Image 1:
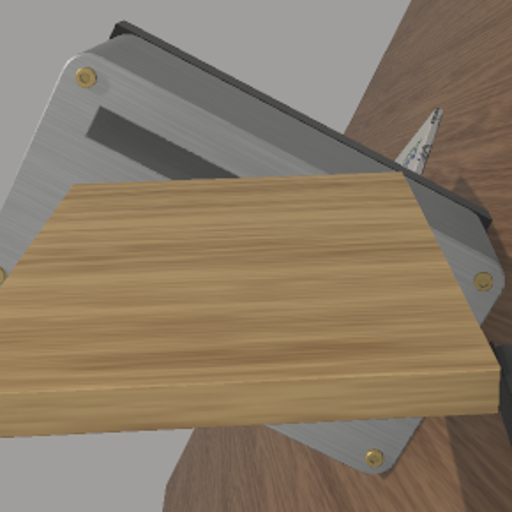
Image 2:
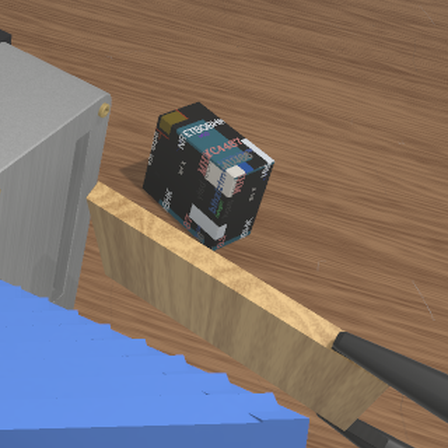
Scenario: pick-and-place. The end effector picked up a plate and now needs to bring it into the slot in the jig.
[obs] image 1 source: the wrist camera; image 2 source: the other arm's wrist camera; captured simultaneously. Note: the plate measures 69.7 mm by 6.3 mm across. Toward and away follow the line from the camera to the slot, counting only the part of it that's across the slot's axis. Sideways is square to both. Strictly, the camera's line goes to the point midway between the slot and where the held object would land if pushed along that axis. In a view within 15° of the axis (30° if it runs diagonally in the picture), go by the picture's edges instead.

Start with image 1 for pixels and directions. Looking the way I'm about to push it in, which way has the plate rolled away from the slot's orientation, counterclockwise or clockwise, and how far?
Counterclockwise, 29.1°.
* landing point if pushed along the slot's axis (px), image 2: (76, 217)
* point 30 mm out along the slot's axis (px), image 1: (219, 236)
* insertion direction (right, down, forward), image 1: [0.02, -0.28, 0.96]
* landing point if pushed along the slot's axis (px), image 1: (244, 180)
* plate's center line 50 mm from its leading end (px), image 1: (230, 278)
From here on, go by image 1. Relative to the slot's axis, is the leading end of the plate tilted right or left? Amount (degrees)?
left, 4.6°
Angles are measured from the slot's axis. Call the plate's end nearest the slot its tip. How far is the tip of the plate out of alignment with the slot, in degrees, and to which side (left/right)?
4.6 degrees, left
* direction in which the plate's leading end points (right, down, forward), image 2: [-0.79, -0.50, 0.37]
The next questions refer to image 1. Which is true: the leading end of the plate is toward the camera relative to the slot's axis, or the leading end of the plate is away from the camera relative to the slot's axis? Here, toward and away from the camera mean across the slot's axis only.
toward
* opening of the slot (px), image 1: (237, 194)
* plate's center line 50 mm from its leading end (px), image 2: (239, 319)
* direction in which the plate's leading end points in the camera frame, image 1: [-0.06, -0.30, 0.95]
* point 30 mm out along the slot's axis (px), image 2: (148, 270)
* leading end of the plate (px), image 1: (240, 191)
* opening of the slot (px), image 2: (69, 224)
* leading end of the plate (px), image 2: (101, 232)
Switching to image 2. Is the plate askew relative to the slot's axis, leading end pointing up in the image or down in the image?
up
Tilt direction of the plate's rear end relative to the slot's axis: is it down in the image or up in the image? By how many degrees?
down, 2.5°
